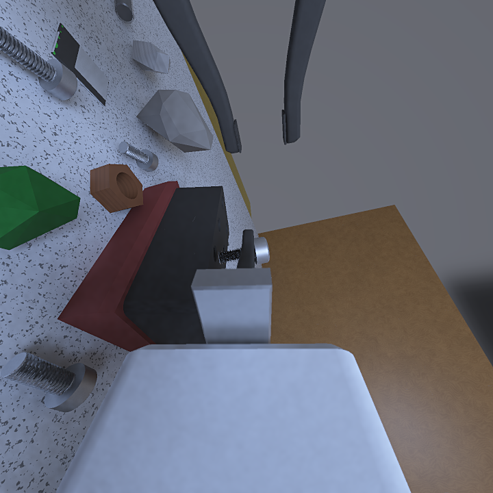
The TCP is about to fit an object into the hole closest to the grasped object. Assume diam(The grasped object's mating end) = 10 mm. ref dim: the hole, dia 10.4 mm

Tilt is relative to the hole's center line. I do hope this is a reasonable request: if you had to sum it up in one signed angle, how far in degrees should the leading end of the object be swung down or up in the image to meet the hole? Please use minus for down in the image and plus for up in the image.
+8.4°

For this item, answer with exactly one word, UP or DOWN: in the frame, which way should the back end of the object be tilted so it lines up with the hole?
DOWN

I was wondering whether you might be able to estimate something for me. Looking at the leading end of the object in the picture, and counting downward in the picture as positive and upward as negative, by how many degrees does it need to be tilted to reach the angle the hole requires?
-8.4°

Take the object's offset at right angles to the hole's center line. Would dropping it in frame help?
No

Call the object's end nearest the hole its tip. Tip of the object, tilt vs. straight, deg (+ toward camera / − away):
7.1°
